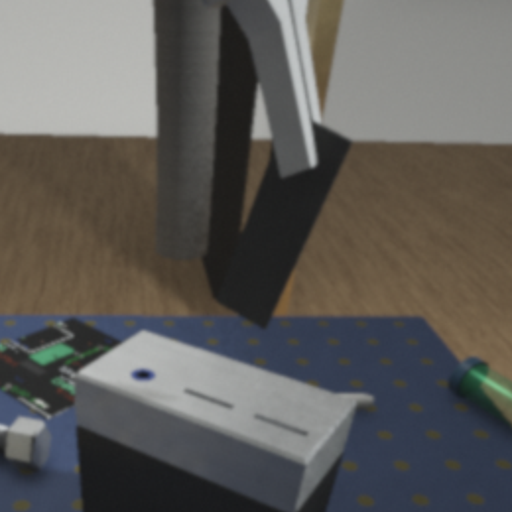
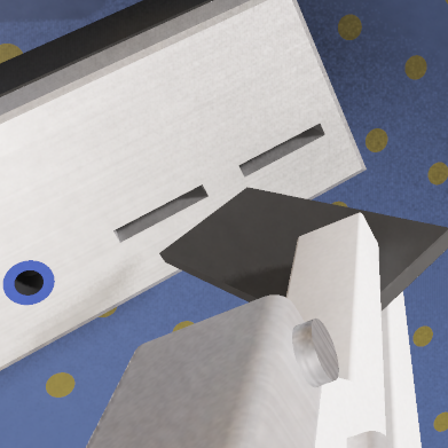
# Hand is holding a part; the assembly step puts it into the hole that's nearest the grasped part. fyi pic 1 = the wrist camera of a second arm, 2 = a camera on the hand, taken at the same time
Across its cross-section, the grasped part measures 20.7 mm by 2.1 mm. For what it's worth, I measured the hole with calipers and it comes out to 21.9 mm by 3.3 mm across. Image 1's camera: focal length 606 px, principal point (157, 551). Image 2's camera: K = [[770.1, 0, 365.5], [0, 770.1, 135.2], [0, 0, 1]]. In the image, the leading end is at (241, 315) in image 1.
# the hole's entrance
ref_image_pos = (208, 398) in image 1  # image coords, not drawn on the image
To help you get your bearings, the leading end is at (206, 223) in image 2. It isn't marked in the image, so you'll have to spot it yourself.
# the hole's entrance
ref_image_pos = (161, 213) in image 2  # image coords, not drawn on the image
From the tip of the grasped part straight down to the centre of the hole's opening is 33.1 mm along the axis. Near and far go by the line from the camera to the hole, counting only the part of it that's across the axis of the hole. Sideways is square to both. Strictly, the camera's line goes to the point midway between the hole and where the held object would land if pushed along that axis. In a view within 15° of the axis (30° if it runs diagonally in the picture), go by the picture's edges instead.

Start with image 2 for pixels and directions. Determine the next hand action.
Tilt the part's rear end 14.8° left and 3.7° farther from the camera, pivoting on its leading end. Twist it 4.0° clockwise, as seen from its rear end. Move the part 6.8 mm left and 5.9 mm farther from the camera. Then slide it straight in.
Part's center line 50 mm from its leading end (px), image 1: (305, 162)
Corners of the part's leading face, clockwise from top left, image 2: (158, 253), (246, 186), (251, 195), (164, 262)
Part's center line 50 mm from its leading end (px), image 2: (355, 271)
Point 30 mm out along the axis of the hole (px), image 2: (185, 261)
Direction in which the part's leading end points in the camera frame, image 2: [-0.57, -0.03, 0.82]
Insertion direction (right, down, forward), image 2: [-0.39, -0.22, 0.89]
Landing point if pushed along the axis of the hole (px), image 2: (176, 176)
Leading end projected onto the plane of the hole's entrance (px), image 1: (230, 397)
